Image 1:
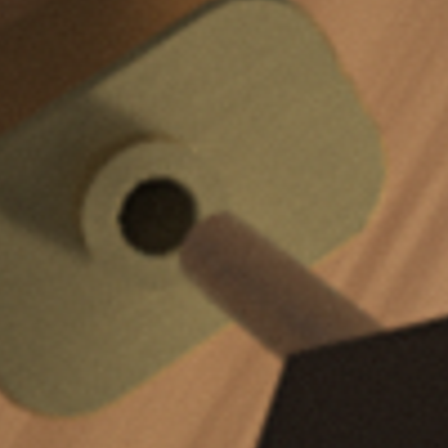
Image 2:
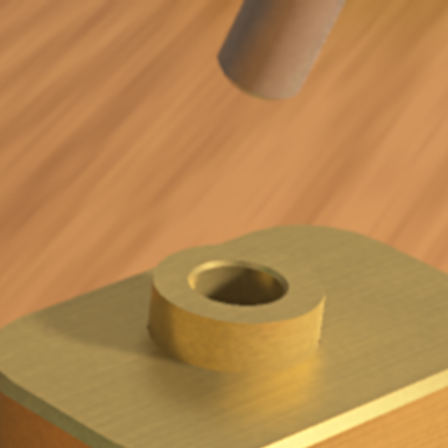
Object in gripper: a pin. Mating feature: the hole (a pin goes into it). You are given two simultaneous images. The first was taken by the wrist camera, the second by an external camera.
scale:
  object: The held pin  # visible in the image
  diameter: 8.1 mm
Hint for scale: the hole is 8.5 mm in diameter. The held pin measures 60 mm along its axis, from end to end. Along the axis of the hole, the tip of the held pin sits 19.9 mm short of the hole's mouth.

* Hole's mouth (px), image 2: [238, 282]
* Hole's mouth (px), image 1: [157, 217]
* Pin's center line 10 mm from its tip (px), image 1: [268, 293]
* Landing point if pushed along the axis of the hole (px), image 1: [156, 200]
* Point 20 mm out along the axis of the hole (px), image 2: [261, 85]
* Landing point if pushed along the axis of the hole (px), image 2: [232, 273]
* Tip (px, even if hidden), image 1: [211, 246]
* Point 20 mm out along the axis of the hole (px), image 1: [212, 266]
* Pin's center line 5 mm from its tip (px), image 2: [277, 34]
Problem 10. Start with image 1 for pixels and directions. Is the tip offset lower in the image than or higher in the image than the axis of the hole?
Higher
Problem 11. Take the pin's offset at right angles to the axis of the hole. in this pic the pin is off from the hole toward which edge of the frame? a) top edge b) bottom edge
a
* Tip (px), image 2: [255, 79]
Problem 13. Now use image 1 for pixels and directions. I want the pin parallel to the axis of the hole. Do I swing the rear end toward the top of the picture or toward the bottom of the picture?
Up
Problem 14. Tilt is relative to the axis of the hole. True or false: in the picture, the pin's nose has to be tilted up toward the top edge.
False
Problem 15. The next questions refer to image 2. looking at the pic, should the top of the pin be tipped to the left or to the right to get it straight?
left
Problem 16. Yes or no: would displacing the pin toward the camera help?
Yes
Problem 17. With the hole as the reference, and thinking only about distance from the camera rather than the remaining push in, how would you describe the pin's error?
Further from the camera than the target
